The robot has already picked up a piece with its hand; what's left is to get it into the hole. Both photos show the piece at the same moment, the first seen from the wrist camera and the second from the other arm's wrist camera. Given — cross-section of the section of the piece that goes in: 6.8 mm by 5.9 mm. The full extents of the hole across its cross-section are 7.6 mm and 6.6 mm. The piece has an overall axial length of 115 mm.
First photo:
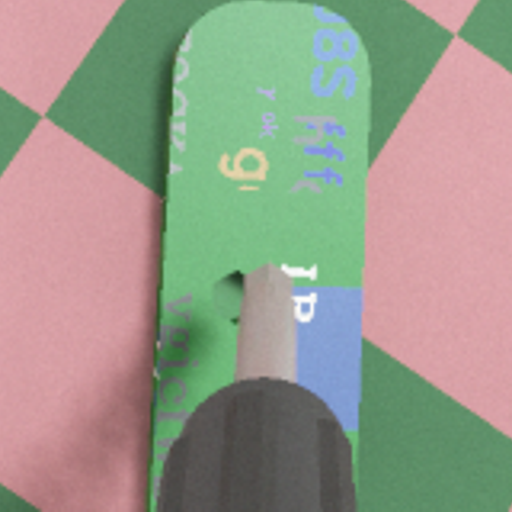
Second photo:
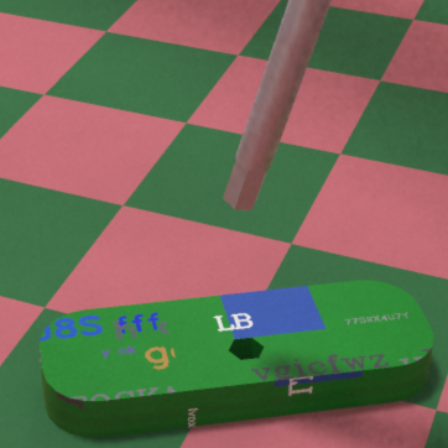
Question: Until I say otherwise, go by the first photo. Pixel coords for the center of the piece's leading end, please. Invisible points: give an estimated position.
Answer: (268, 288)

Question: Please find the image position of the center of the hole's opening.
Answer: (235, 297)

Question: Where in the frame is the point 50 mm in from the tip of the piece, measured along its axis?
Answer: (263, 414)

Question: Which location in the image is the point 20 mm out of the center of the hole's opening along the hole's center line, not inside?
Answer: (251, 303)

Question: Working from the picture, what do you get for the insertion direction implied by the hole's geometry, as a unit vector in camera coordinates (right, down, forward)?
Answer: [-0.20, 0.20, 0.96]

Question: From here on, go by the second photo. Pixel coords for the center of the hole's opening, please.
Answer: (246, 348)

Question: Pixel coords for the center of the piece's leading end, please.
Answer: (239, 201)

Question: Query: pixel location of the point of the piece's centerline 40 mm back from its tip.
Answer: (301, 24)

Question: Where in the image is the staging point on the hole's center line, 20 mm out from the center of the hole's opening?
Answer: (249, 271)

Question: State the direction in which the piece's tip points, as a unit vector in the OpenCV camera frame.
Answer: [-0.23, 0.77, 0.60]

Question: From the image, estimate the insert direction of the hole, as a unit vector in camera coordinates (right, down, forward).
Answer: [0.01, 0.83, 0.55]

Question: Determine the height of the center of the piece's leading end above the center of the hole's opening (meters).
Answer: 0.0370 m

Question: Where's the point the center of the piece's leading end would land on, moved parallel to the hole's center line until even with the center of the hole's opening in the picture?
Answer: (233, 349)

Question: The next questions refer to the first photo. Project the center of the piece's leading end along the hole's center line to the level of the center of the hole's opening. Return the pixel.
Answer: (237, 277)

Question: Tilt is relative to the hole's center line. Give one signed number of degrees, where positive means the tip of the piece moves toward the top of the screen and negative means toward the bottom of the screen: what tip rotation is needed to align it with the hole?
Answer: -12.4

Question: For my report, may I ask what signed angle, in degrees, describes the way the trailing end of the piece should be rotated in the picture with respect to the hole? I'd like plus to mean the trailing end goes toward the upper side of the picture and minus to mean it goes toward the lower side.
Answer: +12.4°

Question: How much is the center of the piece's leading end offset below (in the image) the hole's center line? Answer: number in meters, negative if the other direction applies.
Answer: -0.0027

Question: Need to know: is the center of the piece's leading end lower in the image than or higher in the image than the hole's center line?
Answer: higher

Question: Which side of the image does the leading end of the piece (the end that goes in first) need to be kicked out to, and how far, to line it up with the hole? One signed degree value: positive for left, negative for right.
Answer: 7.1°

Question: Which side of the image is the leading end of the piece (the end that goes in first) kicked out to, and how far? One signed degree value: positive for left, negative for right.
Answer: -7.1°

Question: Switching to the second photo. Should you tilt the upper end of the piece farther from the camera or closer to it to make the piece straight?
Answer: farther

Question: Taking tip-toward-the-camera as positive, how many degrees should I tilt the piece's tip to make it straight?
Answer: 3.5 degrees
